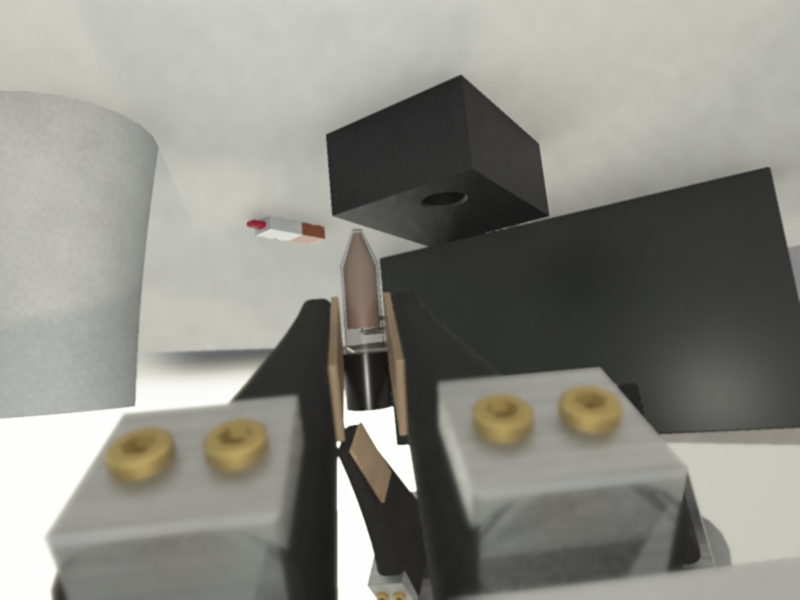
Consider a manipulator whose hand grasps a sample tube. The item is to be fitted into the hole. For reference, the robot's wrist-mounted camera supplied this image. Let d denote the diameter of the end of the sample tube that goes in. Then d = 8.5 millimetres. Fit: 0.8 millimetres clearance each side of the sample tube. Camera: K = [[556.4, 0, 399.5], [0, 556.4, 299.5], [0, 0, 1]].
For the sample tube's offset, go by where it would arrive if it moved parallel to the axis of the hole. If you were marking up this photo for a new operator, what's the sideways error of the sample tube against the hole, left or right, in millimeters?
Left, 20.6 mm

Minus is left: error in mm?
-20.6 mm

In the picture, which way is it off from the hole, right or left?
left

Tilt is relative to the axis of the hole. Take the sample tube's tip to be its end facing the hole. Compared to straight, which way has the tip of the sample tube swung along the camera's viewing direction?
Toward the camera

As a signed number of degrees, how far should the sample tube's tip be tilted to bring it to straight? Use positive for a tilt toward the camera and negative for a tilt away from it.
-7°

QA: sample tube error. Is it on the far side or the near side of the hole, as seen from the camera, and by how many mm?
Near side, 7.8 mm

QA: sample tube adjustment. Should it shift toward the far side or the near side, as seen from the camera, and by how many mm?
Far side, 7.8 mm

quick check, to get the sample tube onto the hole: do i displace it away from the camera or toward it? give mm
away from the camera, 7.8 mm
